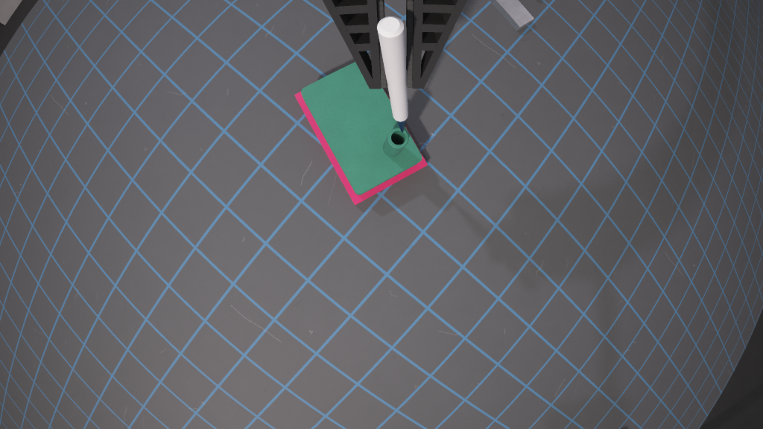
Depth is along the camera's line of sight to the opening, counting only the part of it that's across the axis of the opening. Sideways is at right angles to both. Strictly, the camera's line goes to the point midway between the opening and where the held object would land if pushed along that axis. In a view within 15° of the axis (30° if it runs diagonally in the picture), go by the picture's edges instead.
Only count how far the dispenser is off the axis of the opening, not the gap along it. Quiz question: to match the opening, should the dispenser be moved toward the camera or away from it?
Toward it
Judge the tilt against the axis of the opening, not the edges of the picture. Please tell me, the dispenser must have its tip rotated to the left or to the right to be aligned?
To the left.
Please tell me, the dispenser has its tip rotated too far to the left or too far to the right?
Too far to the right.
